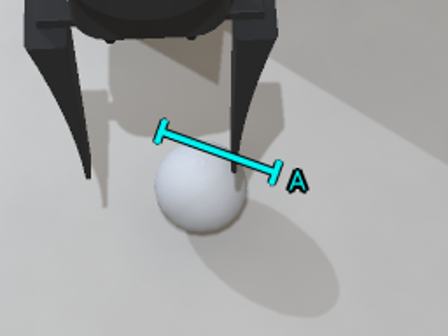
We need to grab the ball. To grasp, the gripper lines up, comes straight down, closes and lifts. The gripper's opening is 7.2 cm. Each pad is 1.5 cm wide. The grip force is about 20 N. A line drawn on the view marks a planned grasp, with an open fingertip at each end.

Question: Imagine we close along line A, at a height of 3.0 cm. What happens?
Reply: It slips out of the fingers as they lift.
